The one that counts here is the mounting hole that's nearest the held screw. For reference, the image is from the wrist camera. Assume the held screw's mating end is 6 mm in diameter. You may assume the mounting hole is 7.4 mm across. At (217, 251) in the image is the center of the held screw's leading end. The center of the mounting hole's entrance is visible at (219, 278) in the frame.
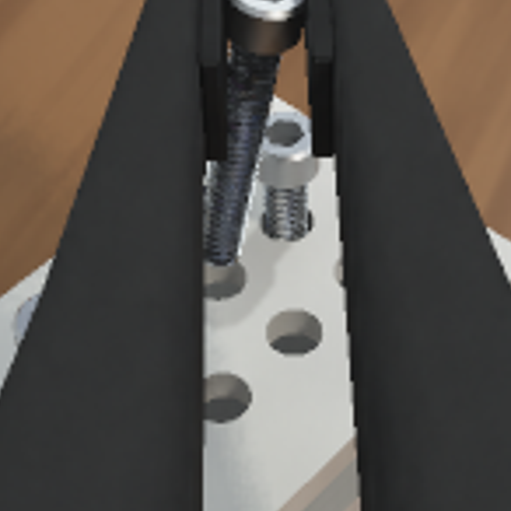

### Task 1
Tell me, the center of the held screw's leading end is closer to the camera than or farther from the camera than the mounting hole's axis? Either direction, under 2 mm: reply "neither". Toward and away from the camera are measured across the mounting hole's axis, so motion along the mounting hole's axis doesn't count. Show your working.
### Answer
Leading end at (217, 251), mounting hole at (219, 278)
Gap along the axis ≈ 9.2 mm
Pushed straight in, it lands at (220, 296)
Its miss has a component of 18.7 px closer to the camera
Scale that way ≈ 5.95 px/mm
Offset = 18.7 / 5.95 = 3.1 mm
So: closer
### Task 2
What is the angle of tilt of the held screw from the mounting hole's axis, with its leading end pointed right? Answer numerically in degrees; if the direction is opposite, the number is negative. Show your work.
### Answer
Leading end at (217, 251)
30 mm back along its center line: (250, 79)
If it were straight, that would be at (204, 78)
The difference has a component of 45.3 px right
At about 8.81 px/mm, that's 45.3 / 8.81 = 5.1 mm
Its back end leans asin(5.1 / 30) = 10° that way, so its leading end points left
So: -10
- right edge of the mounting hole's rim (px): (246, 276)
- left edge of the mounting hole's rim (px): (191, 280)
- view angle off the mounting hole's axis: 40°
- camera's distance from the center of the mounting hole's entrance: 20.2 cm
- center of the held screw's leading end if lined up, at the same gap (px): (215, 232)
